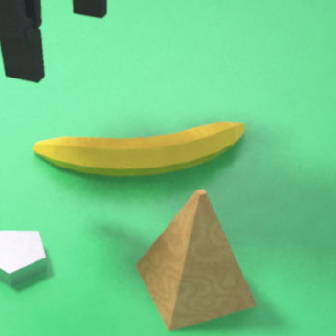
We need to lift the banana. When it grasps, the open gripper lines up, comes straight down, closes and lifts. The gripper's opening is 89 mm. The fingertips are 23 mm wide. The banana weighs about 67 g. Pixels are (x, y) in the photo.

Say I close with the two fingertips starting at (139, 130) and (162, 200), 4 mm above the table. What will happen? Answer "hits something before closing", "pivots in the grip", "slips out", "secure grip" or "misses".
secure grip
